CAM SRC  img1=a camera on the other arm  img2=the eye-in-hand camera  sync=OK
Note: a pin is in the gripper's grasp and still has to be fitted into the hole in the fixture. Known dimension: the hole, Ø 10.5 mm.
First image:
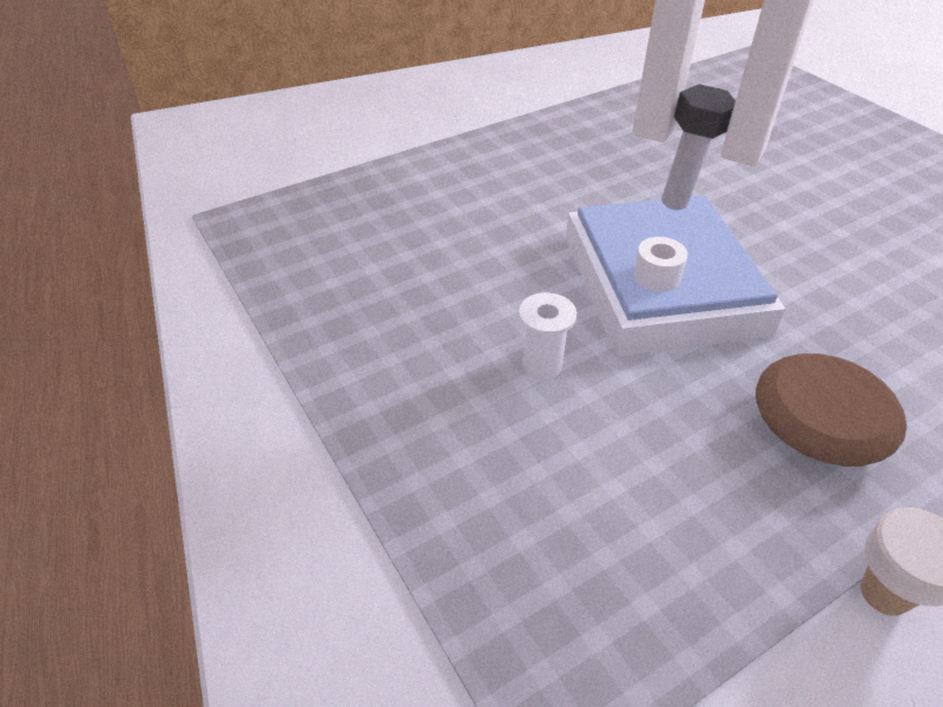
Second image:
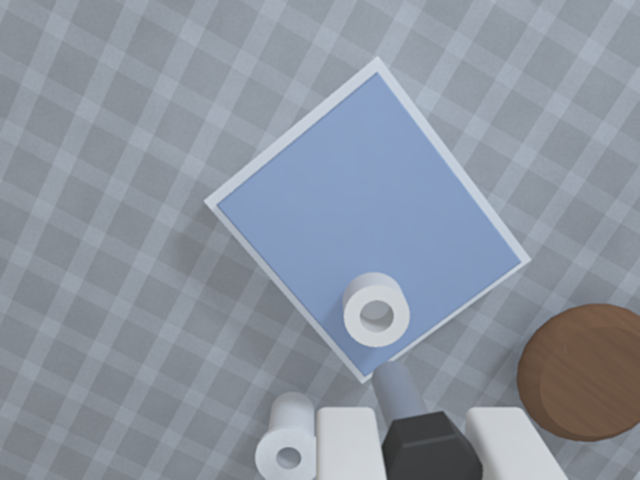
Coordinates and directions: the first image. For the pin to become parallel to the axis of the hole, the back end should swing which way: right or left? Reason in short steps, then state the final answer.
Tip at (673, 204)
30 mm back along its center line: (697, 133)
If it were straight, that would be at (691, 131)
The difference has a component of 7.0 px right
At about 2.94 px/mm, that's 7.0 / 2.94 = 2.4 mm
Its back end leans asin(2.4 / 30) = 5° that way, so its tip points left
So: left
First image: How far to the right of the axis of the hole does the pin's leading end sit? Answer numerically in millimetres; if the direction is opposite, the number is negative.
-0.3
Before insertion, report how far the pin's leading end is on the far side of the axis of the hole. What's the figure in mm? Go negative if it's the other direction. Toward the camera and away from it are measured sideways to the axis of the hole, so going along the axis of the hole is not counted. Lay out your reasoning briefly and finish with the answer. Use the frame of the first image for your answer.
The first image: tip at (673, 204), hole at (663, 251)
The second image: tip at (389, 376), hole at (376, 316)
Let g be the gap along the axis, d the offset away from the first image's camera, and s the offset to the right in the first image
s ≈ -0.3 mm
In the first image it looks 18.1 mm out along the axis: 0.81 g + 0.59 d = 18.1
In the second image it looks 16.0 mm out along the axis: 0.37 g - 0.93 d + 0.07 s = 16.0
Solving: g = 27.1 mm, d = -6.5 mm
So: -6.5
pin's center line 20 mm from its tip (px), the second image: (407, 416)
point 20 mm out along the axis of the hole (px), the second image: (383, 342)
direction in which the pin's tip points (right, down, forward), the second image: [-0.08, -0.23, 0.97]
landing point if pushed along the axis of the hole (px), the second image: (379, 336)
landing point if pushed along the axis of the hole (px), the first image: (660, 260)
